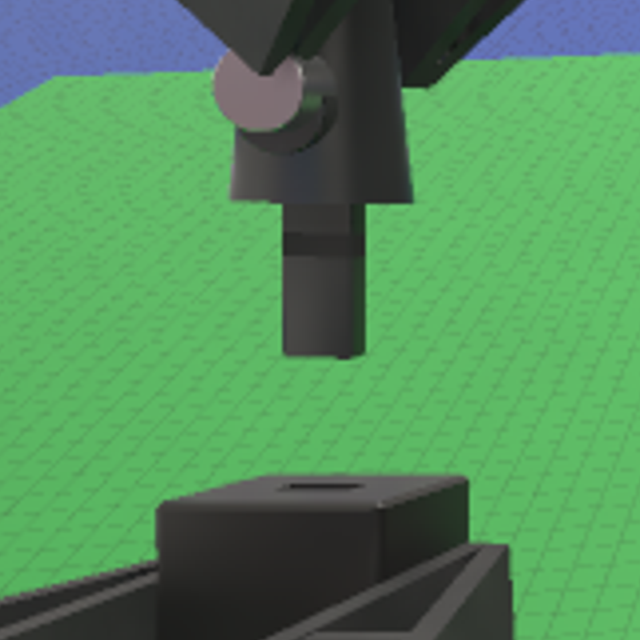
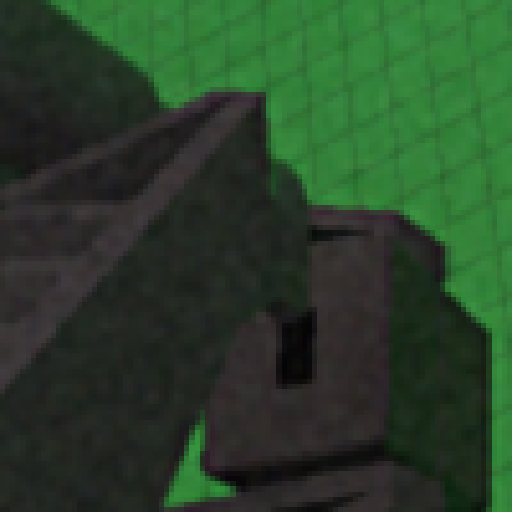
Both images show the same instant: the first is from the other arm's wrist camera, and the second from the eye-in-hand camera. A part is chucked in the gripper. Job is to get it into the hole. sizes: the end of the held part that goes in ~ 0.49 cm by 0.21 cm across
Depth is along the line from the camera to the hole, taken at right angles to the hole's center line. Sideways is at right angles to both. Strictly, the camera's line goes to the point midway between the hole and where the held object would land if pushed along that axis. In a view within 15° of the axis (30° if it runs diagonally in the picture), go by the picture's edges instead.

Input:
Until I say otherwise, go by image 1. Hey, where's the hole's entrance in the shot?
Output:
(320, 487)
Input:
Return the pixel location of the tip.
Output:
(324, 356)
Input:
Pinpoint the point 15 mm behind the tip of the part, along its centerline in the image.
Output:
(323, 145)
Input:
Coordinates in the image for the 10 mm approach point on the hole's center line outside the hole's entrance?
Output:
(318, 343)
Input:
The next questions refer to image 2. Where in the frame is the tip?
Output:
(294, 284)
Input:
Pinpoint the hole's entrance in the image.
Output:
(296, 348)
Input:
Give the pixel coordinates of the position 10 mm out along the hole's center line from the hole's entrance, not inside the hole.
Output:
(241, 307)
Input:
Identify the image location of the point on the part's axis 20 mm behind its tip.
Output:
(154, 195)
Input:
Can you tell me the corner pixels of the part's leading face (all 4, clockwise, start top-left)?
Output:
(279, 252), (310, 245), (310, 316), (278, 324)
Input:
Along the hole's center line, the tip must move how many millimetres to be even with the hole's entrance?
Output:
8.8 mm
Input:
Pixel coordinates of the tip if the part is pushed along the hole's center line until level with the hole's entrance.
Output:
(340, 321)
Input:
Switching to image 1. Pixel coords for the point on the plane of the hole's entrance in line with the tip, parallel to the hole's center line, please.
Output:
(326, 480)
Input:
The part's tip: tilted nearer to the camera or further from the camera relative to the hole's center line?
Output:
further
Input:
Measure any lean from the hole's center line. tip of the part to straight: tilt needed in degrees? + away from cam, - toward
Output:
-3°
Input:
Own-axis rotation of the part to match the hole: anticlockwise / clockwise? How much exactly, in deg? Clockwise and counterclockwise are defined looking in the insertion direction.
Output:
2 degrees clockwise
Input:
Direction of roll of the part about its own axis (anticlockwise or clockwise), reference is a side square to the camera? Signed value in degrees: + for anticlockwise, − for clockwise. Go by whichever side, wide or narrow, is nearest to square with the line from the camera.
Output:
-28
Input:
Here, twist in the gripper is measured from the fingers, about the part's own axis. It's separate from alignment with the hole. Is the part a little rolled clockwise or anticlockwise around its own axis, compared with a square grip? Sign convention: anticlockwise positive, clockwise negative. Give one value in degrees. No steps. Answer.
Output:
13
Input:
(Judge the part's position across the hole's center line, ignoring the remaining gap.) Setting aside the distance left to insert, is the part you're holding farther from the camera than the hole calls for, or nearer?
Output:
Farther
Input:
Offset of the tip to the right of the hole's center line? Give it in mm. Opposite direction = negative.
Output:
0.4
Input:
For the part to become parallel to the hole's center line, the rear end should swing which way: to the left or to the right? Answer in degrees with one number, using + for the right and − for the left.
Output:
0
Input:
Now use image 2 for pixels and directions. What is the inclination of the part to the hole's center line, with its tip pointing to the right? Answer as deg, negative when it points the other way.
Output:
2
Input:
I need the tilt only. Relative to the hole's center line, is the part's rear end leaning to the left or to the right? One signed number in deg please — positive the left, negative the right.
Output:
2
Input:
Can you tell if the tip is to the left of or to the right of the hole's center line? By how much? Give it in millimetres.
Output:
2.7 mm right
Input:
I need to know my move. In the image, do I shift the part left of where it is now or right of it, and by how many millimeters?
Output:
Left of it, 2.7 mm
